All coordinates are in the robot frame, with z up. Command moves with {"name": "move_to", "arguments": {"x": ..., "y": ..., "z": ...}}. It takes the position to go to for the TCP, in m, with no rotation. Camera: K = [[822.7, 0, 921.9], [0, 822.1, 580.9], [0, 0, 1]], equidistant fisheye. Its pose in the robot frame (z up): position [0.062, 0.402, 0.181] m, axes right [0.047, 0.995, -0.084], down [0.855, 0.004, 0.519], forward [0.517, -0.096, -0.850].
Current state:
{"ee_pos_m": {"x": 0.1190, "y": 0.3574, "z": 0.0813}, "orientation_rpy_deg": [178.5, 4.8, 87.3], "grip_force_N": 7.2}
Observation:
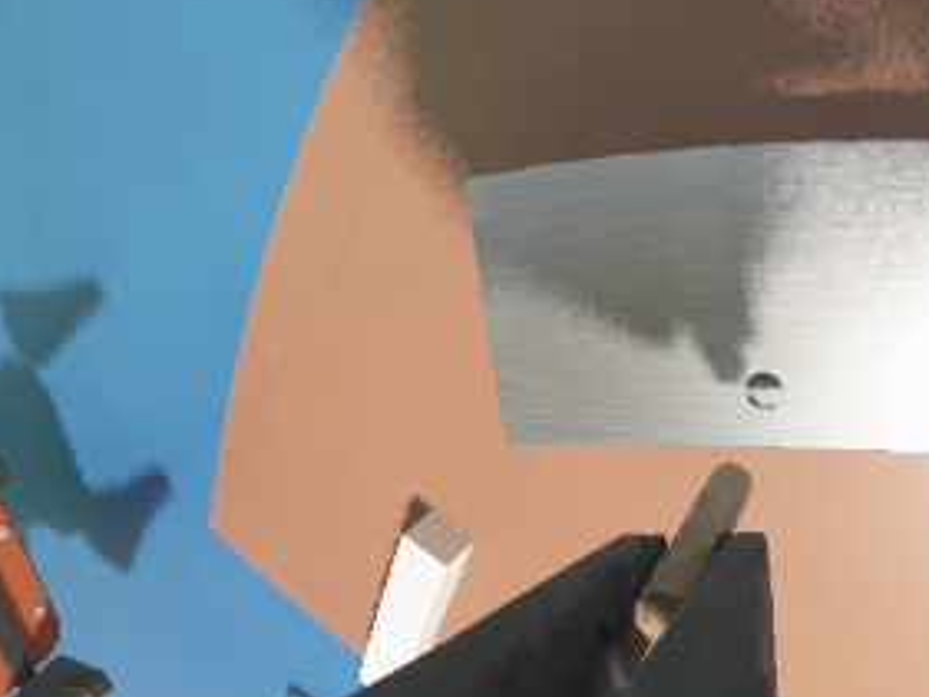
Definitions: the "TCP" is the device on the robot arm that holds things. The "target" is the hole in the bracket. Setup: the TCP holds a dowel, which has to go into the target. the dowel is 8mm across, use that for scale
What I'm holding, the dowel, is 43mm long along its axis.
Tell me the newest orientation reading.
[178.5, 4.8, 87.3]
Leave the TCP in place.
{"name": "move_to", "arguments": {"x": 0.1190, "y": 0.3574, "z": 0.0813}}
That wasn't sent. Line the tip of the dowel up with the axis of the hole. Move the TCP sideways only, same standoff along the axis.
{"name": "move_to", "arguments": {"x": 0.1125, "y": 0.3559, "z": 0.0813}}
